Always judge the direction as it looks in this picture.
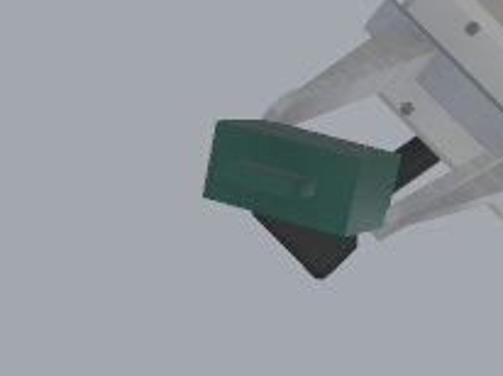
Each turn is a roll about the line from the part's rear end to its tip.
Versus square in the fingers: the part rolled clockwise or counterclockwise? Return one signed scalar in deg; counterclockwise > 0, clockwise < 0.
29.8
